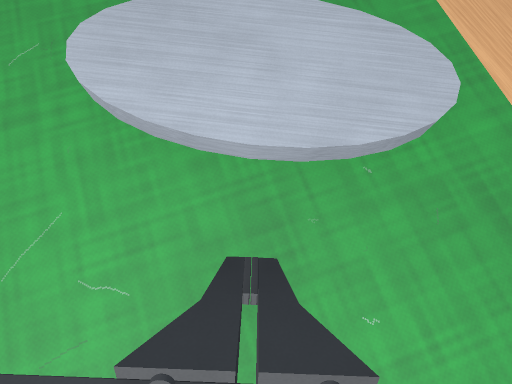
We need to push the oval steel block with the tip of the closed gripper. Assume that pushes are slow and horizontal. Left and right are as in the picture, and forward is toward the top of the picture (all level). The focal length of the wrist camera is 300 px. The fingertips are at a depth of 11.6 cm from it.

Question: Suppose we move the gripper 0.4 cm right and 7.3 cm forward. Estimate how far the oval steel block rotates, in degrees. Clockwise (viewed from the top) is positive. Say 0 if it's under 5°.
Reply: 0

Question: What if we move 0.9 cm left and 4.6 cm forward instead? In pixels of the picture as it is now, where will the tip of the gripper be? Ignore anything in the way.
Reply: [232, 152]
